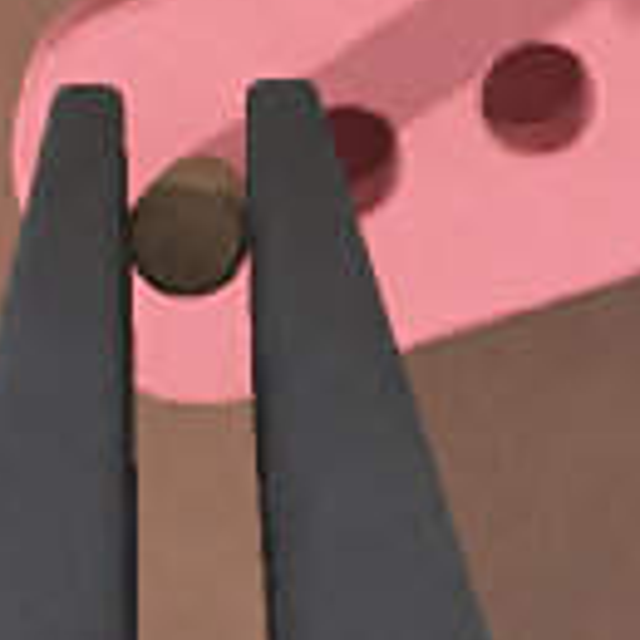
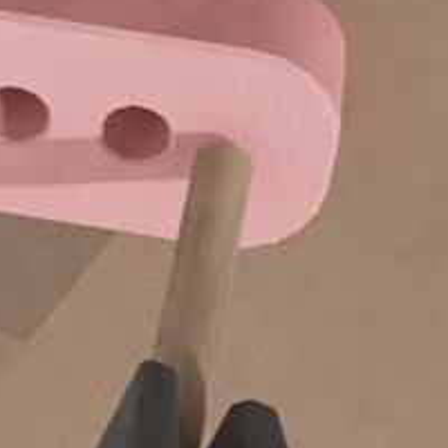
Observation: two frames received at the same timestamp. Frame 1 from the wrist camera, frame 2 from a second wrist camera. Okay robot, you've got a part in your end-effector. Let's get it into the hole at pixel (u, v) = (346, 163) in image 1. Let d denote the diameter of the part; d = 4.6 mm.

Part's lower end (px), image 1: [200, 202]
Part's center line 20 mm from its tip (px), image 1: [193, 220]
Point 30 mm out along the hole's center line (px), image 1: [387, 324]
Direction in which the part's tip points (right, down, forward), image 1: [0.10, 0.03, 0.99]
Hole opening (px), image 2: [135, 135]
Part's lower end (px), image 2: [224, 159]
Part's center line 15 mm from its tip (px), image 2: [192, 319]
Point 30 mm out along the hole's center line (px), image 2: [75, 427]
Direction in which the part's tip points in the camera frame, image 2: [0.22, -0.80, 0.55]
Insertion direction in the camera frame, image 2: [0.18, -0.70, 0.69]
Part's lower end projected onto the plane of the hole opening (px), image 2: [225, 155]
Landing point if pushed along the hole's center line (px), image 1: [199, 200]
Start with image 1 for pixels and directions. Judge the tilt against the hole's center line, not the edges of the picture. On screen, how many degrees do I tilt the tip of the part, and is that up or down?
10°, up
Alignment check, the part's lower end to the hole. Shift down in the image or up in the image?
Up
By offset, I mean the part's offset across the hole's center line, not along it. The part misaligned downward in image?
Yes
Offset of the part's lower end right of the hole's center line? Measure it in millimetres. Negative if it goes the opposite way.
-7
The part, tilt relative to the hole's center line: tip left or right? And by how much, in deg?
2° right
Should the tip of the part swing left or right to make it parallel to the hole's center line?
Left
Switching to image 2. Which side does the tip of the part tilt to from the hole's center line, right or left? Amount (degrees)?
2° right
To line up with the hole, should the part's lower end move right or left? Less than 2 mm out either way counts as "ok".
Left
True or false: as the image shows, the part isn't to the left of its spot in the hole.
True
